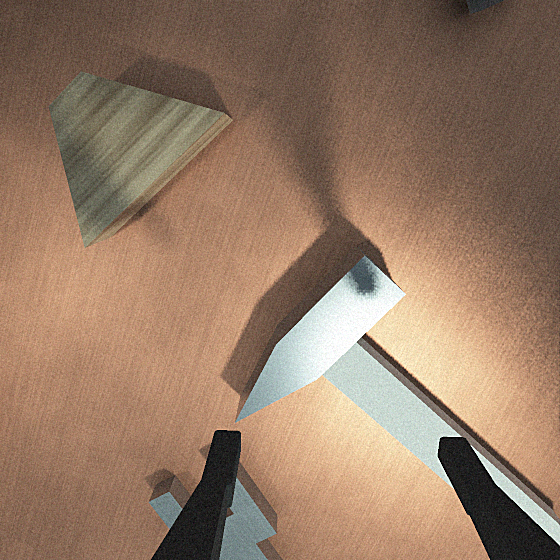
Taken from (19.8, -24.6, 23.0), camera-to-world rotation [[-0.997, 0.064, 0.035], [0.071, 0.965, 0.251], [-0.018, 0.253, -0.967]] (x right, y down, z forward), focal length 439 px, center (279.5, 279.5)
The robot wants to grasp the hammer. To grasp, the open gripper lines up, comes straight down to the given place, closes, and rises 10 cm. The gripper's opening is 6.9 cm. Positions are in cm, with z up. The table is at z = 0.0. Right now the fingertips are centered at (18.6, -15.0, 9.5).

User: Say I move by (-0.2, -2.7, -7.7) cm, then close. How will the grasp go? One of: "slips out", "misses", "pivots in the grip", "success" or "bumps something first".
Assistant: pivots in the grip

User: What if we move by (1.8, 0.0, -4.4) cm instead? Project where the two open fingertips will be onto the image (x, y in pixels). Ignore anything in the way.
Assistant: (212, 383) and (365, 387)

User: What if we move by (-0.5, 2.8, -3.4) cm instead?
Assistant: (265, 448) and (421, 453)
